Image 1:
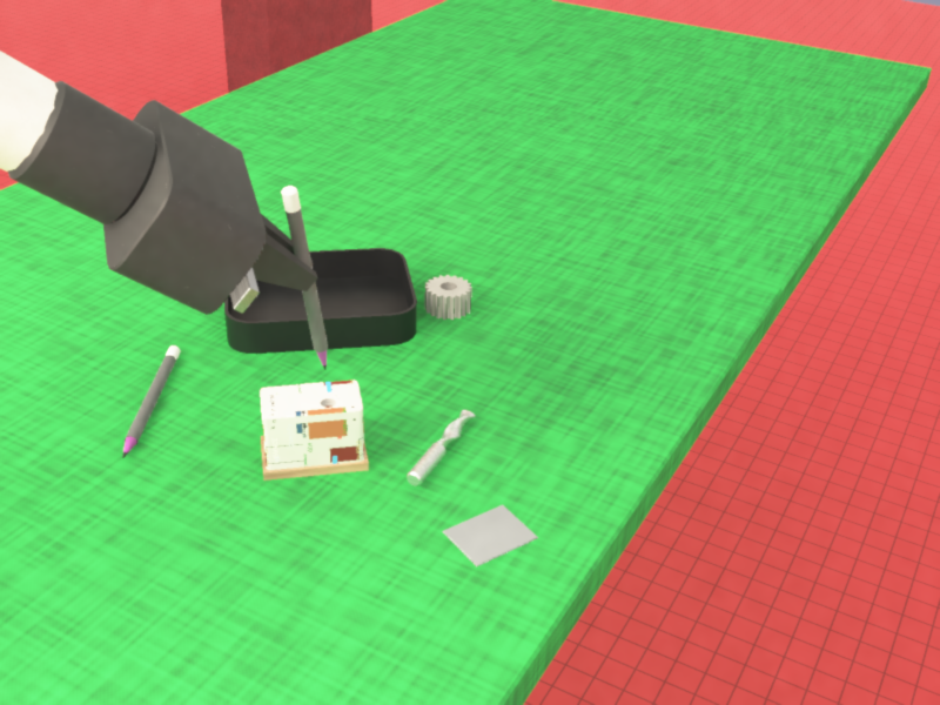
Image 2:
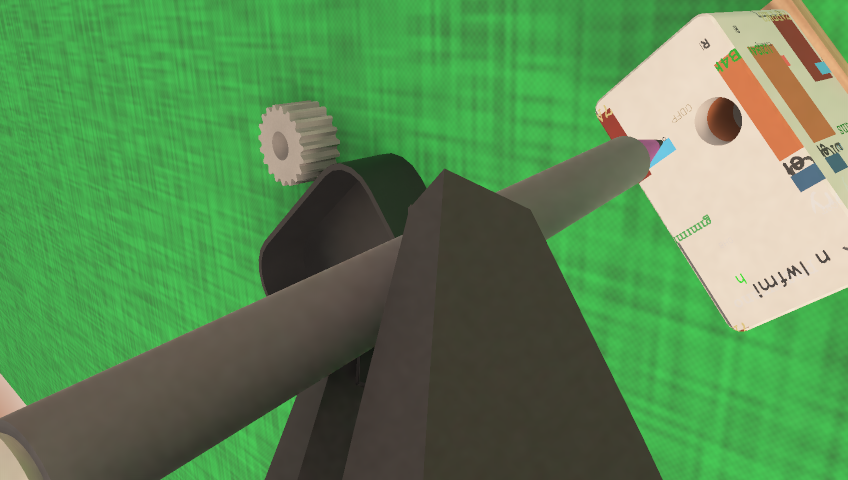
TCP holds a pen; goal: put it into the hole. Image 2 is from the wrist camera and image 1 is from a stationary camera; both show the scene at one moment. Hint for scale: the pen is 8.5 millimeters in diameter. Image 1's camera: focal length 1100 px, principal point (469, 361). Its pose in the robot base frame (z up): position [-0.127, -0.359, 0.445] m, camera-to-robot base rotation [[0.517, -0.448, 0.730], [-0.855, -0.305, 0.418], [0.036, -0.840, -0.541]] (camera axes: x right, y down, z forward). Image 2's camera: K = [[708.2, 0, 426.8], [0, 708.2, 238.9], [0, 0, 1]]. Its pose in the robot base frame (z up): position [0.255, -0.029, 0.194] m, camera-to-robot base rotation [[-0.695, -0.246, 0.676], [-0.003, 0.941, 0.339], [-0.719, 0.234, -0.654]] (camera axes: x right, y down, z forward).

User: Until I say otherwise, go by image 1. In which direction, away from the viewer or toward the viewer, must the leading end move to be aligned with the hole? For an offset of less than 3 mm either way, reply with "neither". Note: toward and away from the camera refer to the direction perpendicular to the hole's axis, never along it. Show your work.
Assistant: Image 1: leading end at (325, 369), hole at (328, 402)
Image 2: leading end at (660, 142), hole at (717, 121)
Let g be the gap along the axis, d the offset away from image 1's camera, and s the offset to the right in image 1
s ≈ -0.9 mm
In image 1 it looks 20.4 mm out along the axis: 0.82 g + 0.57 d = 20.4
In image 2 it looks 10.3 mm out along the axis: 0.43 g + 0.87 d + 0.25 s = 10.3
Solving: g = 25.1 mm, d = -0.3 mm
Answer: neither

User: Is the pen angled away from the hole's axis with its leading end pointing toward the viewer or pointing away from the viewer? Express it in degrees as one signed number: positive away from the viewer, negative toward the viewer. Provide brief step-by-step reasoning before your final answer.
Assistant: If it were straight, the pen would be seen about 57° from end-on
It's seen about 50° from end-on
Its back end leans 57 - 50 = 7° toward the viewer, so its leading end points away from the viewer
Answer: 7
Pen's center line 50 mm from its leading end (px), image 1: (312, 306)
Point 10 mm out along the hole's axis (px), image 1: (327, 389)
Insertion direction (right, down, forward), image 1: [-0.04, 0.84, 0.54]
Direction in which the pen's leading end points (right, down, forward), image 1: [0.07, 0.75, 0.66]
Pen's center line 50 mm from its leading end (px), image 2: (535, 209)
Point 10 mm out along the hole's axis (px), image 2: (695, 127)
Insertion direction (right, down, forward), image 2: [0.72, -0.23, 0.65]
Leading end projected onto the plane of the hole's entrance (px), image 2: (720, 124)
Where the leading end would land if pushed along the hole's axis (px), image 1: (326, 403)
